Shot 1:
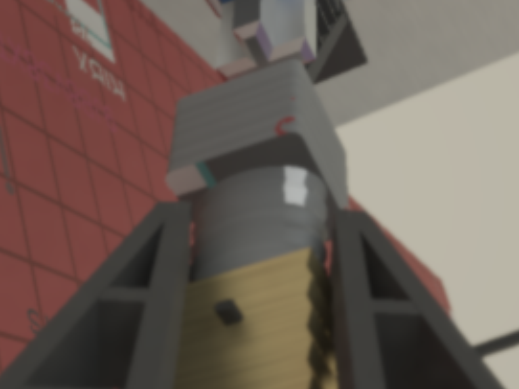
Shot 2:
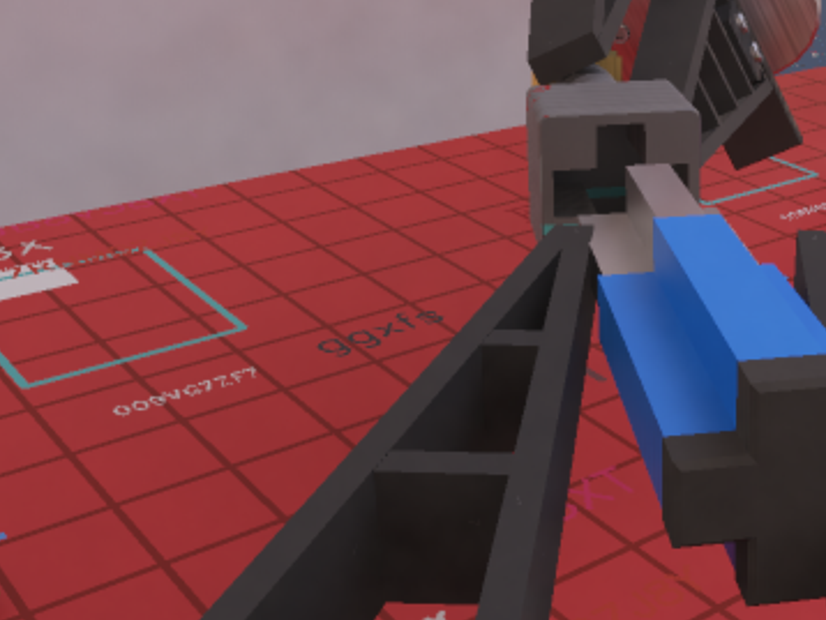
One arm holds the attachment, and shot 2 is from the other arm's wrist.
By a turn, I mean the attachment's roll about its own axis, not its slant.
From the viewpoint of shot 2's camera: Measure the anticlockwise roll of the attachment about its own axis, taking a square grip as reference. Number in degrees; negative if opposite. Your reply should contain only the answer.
-26
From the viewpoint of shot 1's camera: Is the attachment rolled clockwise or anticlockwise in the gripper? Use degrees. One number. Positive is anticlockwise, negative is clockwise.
26
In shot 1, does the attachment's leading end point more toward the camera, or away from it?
away
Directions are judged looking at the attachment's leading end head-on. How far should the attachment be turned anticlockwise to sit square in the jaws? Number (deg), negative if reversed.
26
